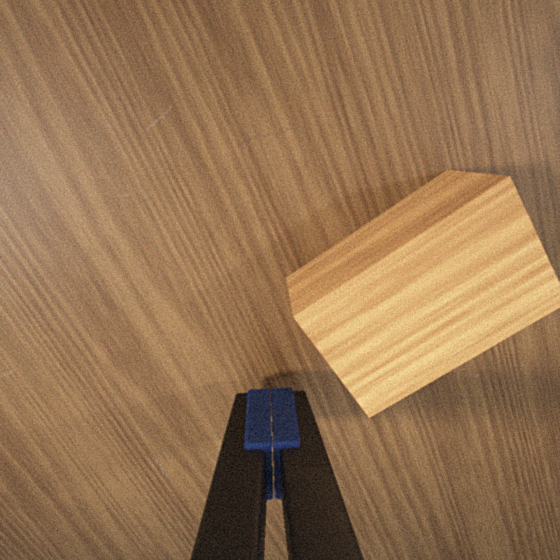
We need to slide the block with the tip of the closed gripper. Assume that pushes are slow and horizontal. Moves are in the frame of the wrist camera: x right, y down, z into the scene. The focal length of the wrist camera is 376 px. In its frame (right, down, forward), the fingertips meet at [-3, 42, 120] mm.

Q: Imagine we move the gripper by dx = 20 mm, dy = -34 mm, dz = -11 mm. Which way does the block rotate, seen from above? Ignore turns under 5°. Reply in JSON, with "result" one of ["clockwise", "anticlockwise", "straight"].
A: {"result": "clockwise"}
